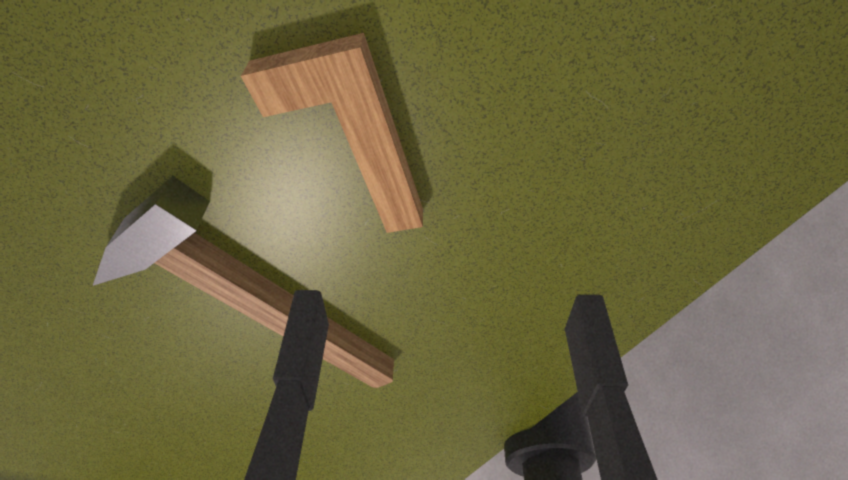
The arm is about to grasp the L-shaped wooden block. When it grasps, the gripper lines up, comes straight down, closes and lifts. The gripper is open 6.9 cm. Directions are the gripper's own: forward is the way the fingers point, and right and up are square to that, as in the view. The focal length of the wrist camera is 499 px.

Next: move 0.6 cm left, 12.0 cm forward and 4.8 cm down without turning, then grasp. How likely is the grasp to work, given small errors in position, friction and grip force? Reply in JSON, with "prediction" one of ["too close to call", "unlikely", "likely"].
{"prediction": "too close to call"}

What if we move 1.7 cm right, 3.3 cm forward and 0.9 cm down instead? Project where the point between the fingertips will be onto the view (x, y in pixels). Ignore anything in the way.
(494, 248)

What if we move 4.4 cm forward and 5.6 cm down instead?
(441, 303)

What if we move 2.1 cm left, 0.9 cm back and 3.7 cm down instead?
(378, 398)

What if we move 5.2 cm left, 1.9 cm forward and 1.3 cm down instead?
(287, 282)
